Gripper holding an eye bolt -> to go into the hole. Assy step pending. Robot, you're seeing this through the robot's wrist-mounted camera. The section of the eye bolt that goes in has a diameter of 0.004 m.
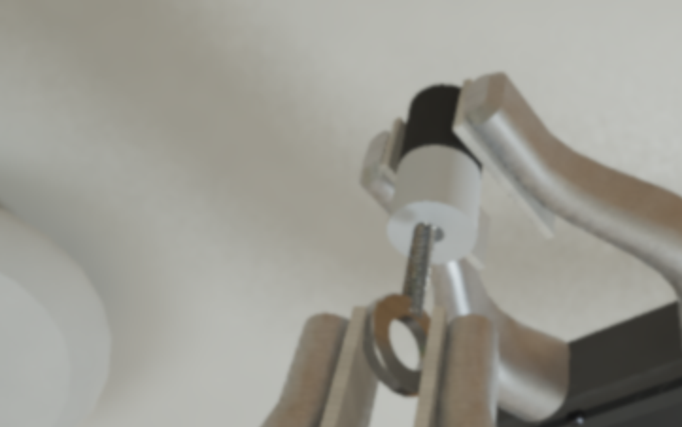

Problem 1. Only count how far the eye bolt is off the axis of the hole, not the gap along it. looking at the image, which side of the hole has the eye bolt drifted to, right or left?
left
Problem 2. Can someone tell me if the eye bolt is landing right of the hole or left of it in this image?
It's landing left of it.
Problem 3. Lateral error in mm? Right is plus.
-1.3 mm
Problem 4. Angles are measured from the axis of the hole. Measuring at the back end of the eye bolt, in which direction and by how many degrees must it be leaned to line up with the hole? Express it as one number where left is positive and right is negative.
-2°
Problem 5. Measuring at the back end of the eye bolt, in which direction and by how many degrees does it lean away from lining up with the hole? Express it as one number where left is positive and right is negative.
+2°
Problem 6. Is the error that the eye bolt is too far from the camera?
No
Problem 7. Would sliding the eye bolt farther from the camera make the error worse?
No
